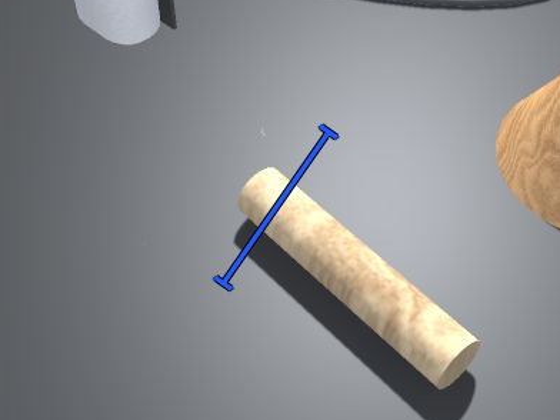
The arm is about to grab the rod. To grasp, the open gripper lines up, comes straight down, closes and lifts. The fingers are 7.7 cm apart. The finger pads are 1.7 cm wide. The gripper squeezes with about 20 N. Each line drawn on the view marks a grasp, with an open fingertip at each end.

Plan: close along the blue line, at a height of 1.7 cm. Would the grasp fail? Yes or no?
Yes
